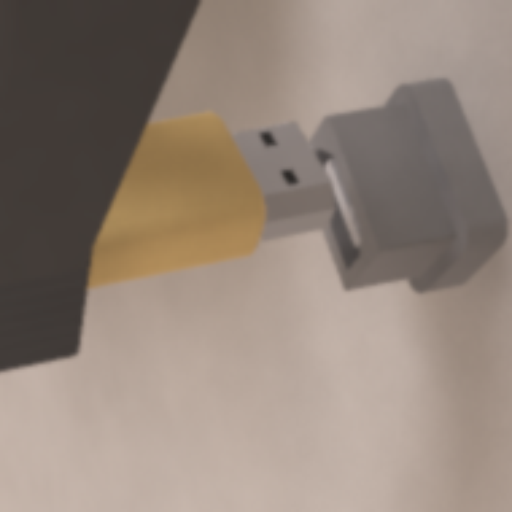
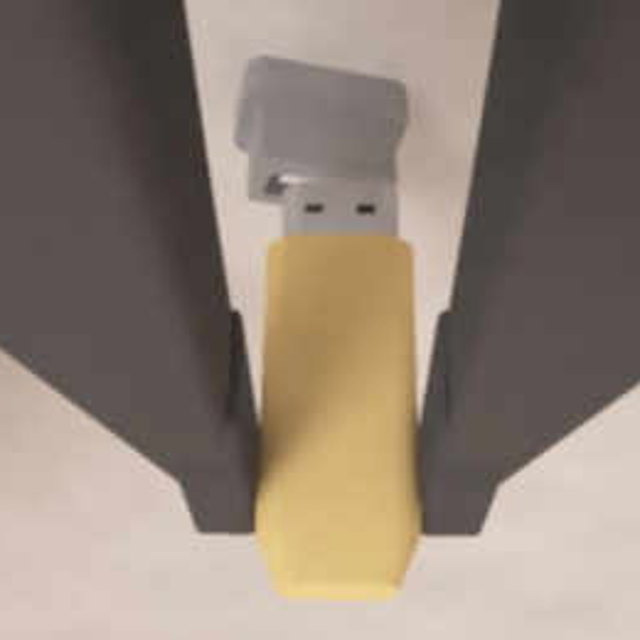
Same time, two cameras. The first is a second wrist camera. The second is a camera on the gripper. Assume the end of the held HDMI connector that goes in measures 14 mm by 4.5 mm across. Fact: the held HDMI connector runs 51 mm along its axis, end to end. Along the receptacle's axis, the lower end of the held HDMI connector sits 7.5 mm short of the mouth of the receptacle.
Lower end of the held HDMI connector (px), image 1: (309, 167)
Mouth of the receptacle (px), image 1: (336, 204)
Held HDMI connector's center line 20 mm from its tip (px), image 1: (138, 201)
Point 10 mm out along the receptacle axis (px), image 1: (259, 218)
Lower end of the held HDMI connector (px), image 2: (340, 191)
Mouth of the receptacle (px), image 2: (321, 189)
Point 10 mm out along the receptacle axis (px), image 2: (322, 251)
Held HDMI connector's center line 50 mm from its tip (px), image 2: (337, 587)
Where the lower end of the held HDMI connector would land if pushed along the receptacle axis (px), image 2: (339, 143)
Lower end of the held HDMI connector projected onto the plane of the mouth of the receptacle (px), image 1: (371, 156)
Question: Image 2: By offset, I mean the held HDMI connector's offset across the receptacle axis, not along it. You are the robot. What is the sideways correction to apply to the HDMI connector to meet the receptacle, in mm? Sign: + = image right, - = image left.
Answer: -2 mm
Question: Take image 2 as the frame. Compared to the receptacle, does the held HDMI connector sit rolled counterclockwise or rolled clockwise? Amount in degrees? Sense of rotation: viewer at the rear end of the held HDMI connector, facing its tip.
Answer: Counterclockwise, 15°
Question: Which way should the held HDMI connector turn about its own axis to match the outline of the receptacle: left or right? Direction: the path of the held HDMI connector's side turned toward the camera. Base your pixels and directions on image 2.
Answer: Right
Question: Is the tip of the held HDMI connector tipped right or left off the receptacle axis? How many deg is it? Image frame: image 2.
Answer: Right, 2°
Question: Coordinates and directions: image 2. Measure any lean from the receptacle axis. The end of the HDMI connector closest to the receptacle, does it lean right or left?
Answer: It leans right.
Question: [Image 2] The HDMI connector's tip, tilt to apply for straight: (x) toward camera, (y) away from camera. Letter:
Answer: y
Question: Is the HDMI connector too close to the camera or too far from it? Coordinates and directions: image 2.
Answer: Too close
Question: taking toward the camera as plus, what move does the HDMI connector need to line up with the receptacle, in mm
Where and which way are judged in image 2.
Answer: -9 mm
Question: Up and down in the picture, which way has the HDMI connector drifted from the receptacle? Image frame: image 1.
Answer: Up
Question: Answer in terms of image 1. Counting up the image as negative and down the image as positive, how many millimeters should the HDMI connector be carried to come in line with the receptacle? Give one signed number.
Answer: +4 mm
